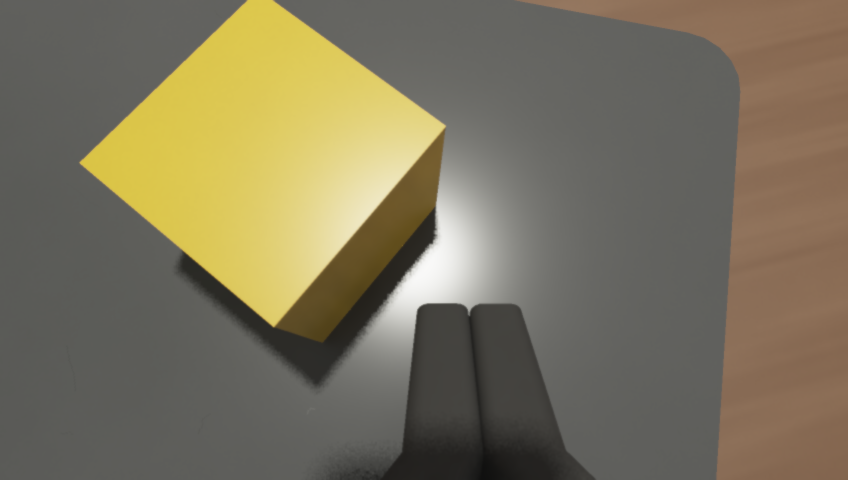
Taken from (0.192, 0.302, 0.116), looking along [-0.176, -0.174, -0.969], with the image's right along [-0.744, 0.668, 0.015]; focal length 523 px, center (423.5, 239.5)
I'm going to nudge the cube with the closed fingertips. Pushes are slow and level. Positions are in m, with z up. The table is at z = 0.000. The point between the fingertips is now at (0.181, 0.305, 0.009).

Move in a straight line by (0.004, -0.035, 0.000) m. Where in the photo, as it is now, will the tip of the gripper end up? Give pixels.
(340, 235)

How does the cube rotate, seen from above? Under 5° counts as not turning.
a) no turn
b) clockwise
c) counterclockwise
a
